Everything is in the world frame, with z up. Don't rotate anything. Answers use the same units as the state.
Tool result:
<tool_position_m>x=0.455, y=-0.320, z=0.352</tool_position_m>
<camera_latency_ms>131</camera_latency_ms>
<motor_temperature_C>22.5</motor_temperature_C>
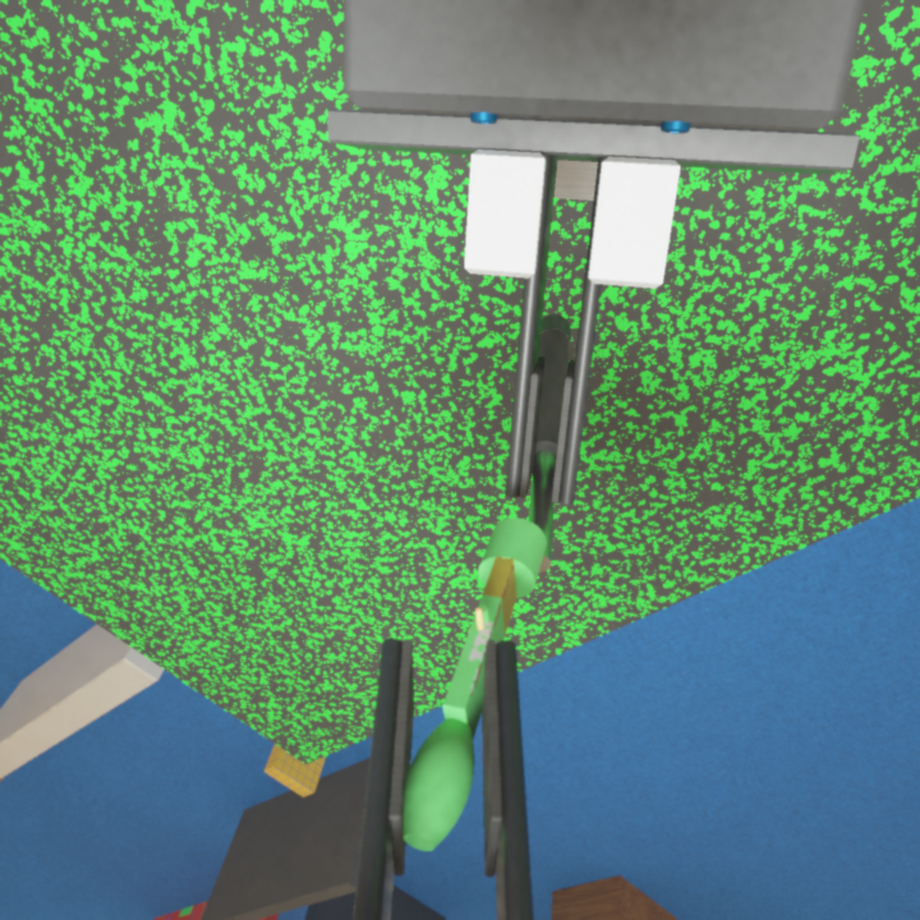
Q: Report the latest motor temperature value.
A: 22.5 C
